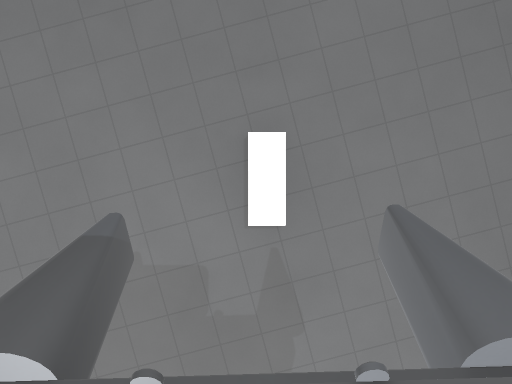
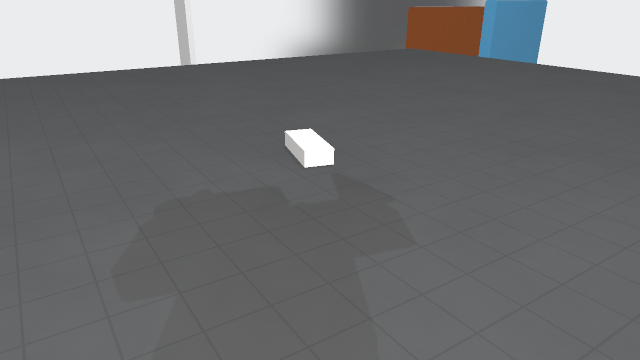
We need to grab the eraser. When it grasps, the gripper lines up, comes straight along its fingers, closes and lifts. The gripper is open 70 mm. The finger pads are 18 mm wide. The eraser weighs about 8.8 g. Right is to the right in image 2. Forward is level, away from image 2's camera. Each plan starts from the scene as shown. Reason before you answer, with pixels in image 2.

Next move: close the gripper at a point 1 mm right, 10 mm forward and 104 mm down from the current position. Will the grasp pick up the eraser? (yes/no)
Open fingertips: (255, 151) and (353, 141)
Their height above the table: 7 mm
Way in: clear.
The fingers overlap it by 9 mm from their tips.
Width at the pads: 20 mm
Once gripped, the pads press on it head-on.
Weight: about 8.8 g
Center of mass: (308, 146)
The pads can hold that.
Answer: yes

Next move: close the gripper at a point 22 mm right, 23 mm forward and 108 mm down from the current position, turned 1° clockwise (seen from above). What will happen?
Open fingertips: (289, 151) and (380, 141)
Their height above the table: 3 mm
Way in: a finger hits the table at (387, 149).
Answer: A finger hits the table on the way in.

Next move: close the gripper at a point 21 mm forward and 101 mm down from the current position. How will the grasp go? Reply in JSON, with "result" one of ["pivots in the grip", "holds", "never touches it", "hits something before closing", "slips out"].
Open fingertips: (256, 142) and (351, 133)
Their height above the table: 10 mm
Way in: clear.
The fingers overlap it by 6 mm from their tips.
Width at the pads: 19 mm
Once gripped, the pads press on it head-on.
Weight: about 8.8 g
Center of mass: (308, 146)
The pads can hold that.
Answer: {"result": "holds"}

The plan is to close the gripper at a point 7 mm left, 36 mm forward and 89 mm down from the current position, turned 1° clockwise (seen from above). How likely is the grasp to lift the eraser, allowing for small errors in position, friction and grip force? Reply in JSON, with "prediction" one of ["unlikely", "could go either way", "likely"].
Open fingertips: (247, 120) and (340, 112)
Their height above the table: 21 mm
Way in: clear.
Between the pads: nothing. They close 7 mm short of it.
Answer: {"prediction": "unlikely"}
